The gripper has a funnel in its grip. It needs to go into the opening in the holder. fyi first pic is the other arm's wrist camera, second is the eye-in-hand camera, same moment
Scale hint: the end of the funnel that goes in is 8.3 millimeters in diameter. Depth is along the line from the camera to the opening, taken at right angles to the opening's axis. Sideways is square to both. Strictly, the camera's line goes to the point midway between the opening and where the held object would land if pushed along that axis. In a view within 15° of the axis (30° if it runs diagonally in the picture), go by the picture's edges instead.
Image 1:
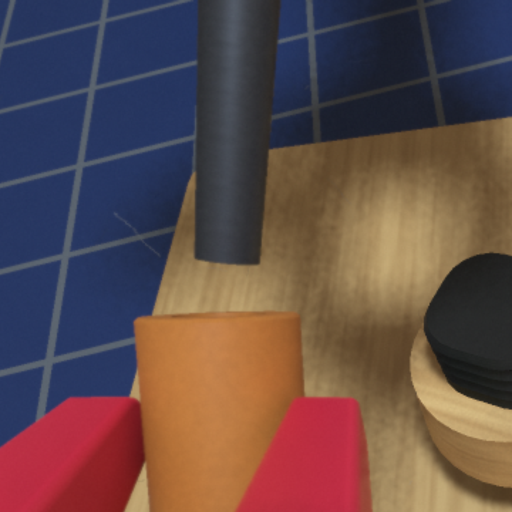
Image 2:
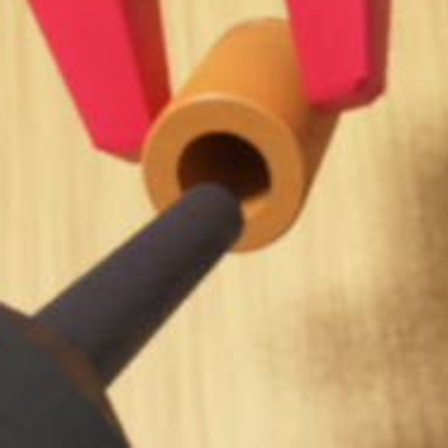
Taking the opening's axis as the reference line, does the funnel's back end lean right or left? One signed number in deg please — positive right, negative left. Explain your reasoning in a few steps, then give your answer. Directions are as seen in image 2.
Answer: Tip at [212, 217]
30 mm back along its center line: [74, 348]
If it were straight, that would be at [132, 362]
The difference has a component of 58.0 px left
At about 13.03 px/mm, that's 58.0 / 13.03 = 4.5 mm
Its back end leans asin(4.5 / 30) = 9° that way, so its tip points right
=> -9
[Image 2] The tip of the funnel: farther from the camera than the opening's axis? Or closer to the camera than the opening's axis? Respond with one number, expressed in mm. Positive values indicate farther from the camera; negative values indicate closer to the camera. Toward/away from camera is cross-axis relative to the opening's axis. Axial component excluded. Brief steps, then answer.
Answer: Image 2: tip at [212, 217], opening at [223, 177]
Image 1: tip at [227, 261], opening at [219, 314]
Let g be the gap along the axis, d the offset away from image 2's camera, and s the offset to the right in image 2
s ≈ 0.9 mm
In image 2 it looks 3.8 mm out along the axis: 0.41 g + 0.91 d - 0.01 s = 3.8
In image 1 it looks 5.8 mm out along the axis: 1.0 g + 0.02 d + 0.04 s = 5.8
Solving: g = 5.7 mm, d = 1.6 mm
=> 1.6
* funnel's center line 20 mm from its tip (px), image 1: [236, 69]
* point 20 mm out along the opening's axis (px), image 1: [205, 123]
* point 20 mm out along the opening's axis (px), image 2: [177, 259]
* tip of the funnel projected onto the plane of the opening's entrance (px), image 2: [224, 195]
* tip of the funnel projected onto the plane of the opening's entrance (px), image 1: [231, 313]
